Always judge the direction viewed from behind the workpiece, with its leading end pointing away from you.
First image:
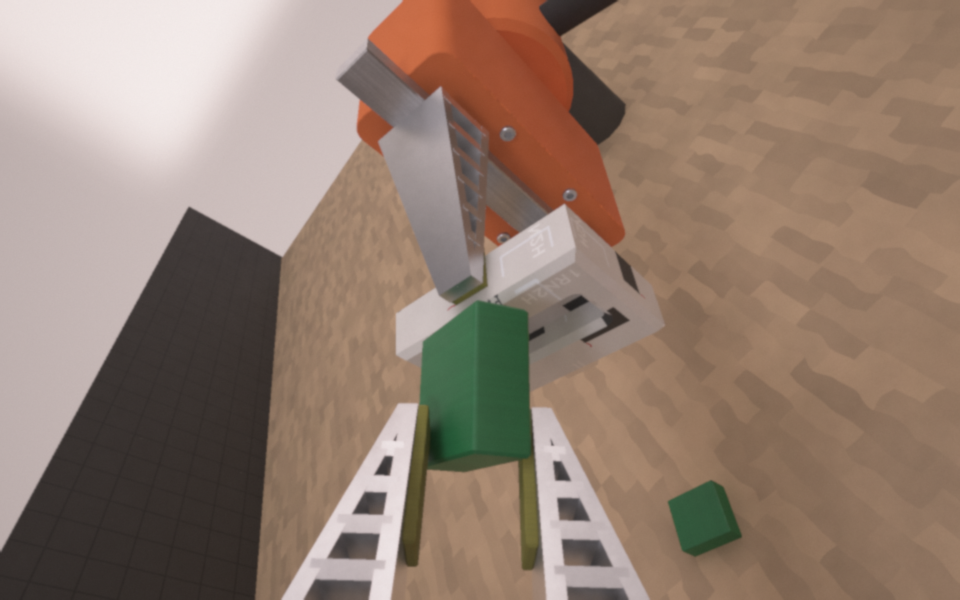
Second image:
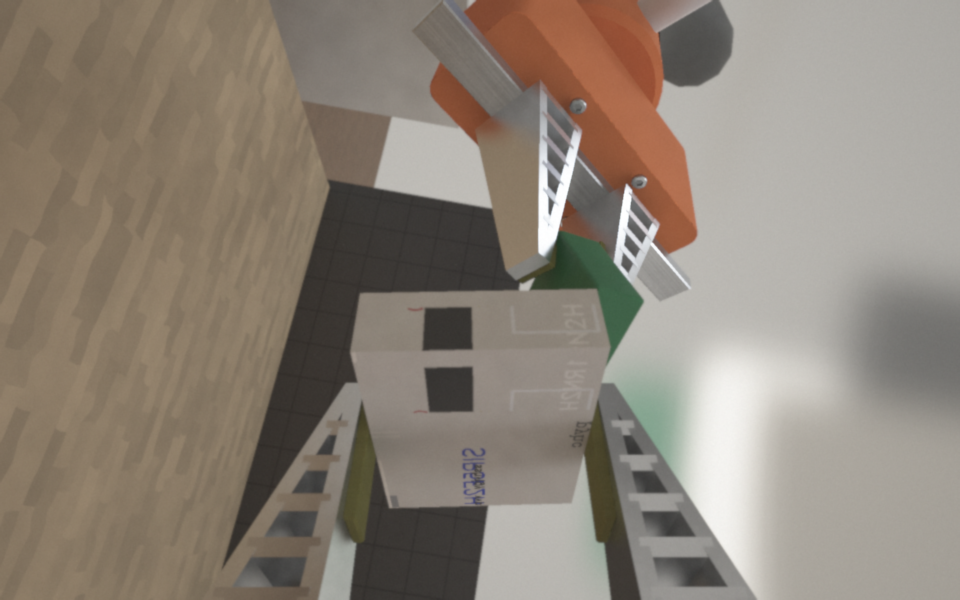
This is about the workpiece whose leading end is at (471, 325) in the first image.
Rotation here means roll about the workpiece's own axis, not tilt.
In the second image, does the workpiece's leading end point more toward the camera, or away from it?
toward
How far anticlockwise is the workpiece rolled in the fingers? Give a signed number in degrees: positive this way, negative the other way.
-26
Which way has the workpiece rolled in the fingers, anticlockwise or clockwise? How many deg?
clockwise, 26°
